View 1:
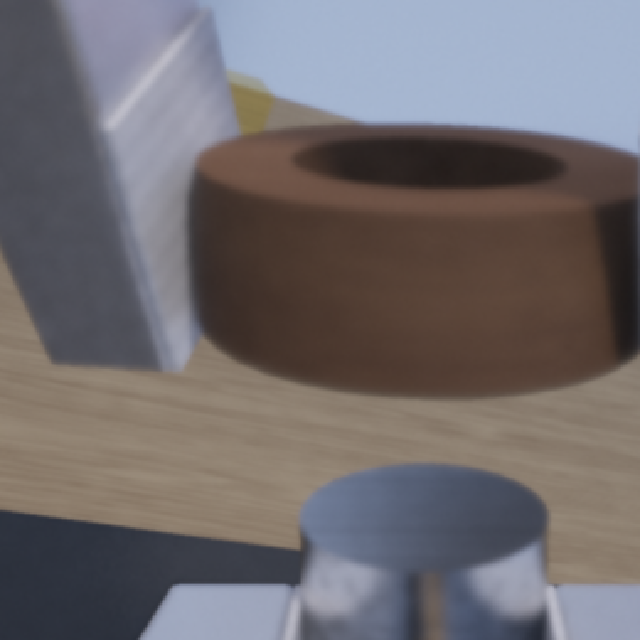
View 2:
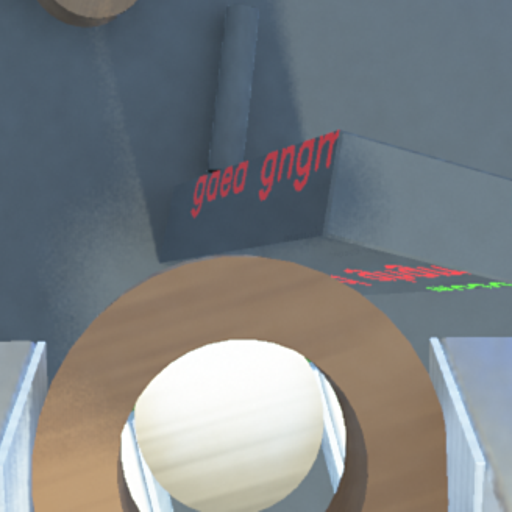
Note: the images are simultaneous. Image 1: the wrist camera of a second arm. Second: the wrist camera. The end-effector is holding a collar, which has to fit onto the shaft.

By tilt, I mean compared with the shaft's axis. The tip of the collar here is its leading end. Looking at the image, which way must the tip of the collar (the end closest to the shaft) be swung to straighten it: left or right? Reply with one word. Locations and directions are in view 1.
right
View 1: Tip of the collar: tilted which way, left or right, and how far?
2° to the left
